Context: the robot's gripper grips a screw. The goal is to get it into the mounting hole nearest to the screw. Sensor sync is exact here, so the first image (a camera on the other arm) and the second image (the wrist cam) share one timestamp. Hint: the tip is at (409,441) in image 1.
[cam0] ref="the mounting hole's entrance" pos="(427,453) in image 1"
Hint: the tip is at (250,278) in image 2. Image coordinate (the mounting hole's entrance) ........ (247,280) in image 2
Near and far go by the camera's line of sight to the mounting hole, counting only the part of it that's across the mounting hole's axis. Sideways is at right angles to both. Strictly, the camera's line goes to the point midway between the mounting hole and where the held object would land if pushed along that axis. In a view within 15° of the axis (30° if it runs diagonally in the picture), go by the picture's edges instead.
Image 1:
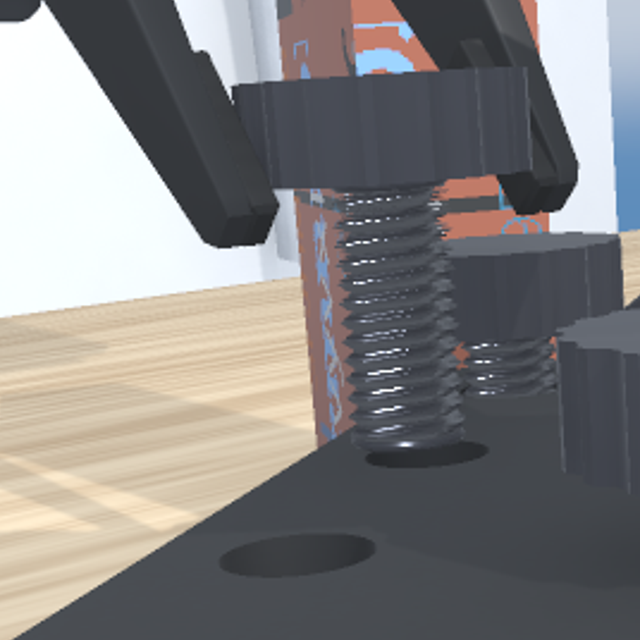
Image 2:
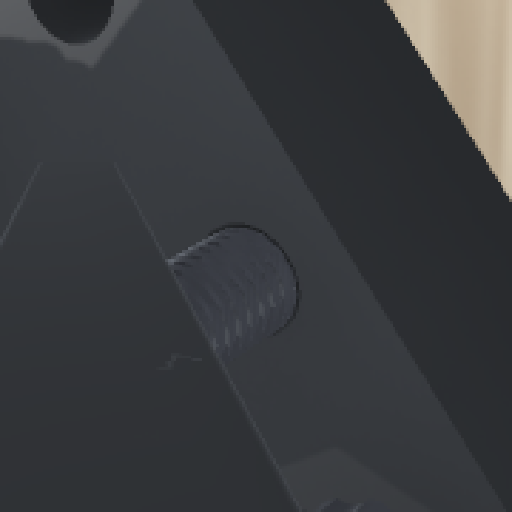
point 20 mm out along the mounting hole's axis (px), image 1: (409,217)
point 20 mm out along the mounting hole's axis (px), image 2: (98,372)
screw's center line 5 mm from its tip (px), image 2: (216,299)
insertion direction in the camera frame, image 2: [0.67, -0.35, 0.66]
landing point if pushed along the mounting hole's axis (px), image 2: (258,274)
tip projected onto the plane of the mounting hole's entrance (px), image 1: (410,454)

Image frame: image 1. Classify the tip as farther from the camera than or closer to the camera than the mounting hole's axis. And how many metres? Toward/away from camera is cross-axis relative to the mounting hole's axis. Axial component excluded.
farther, 0.0004 m

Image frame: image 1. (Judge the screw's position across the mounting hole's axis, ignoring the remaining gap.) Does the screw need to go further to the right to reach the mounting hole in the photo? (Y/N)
Y
